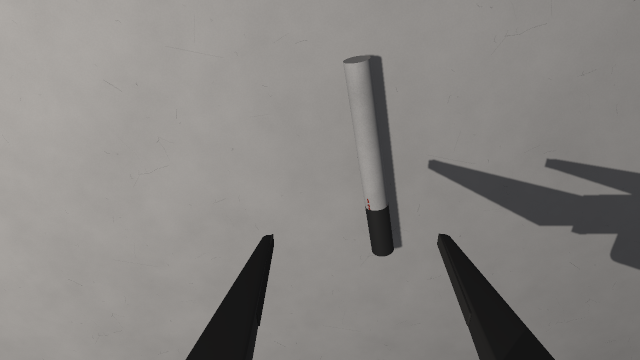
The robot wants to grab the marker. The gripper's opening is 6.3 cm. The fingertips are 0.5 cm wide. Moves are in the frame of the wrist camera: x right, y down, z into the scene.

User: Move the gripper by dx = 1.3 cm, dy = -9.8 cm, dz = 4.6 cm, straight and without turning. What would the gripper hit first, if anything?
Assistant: Nothing

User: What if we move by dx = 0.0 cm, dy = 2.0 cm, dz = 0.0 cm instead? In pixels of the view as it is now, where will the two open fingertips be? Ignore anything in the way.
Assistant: (273, 291) and (437, 291)

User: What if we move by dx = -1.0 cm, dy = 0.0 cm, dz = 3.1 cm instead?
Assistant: (260, 229) and (397, 229)
